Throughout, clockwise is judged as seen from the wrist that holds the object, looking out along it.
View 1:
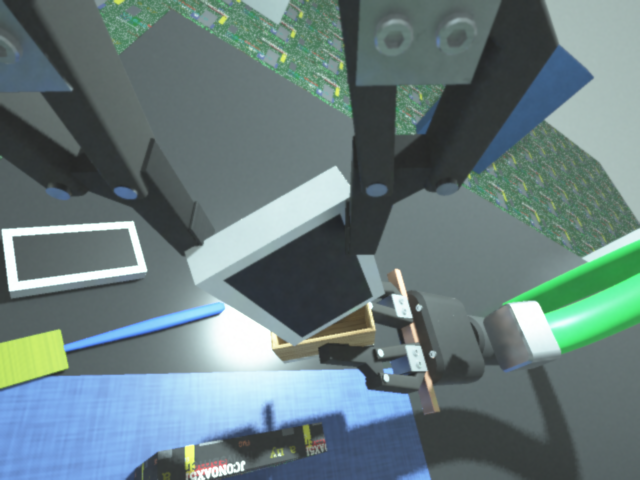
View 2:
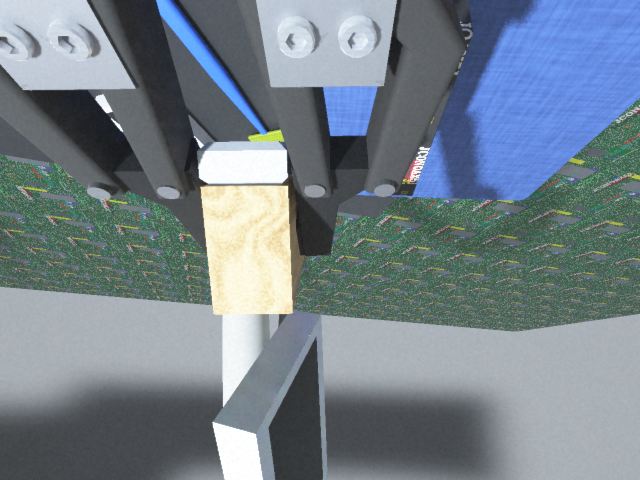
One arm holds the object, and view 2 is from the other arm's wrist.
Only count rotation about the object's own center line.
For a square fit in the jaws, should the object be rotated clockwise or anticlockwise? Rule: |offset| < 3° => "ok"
Clockwise
